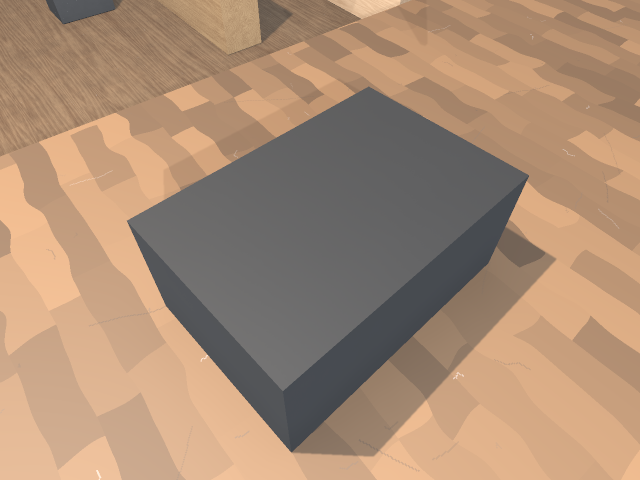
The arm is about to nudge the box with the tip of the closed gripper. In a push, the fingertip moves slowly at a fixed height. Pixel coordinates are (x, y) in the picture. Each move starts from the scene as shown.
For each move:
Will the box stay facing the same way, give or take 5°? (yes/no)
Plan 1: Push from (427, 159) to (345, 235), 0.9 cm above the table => no
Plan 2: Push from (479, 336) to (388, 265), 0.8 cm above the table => no
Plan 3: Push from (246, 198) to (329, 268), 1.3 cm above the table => yes
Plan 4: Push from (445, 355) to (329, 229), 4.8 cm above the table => yes
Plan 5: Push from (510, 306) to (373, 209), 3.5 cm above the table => no
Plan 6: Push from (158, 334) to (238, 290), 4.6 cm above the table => yes
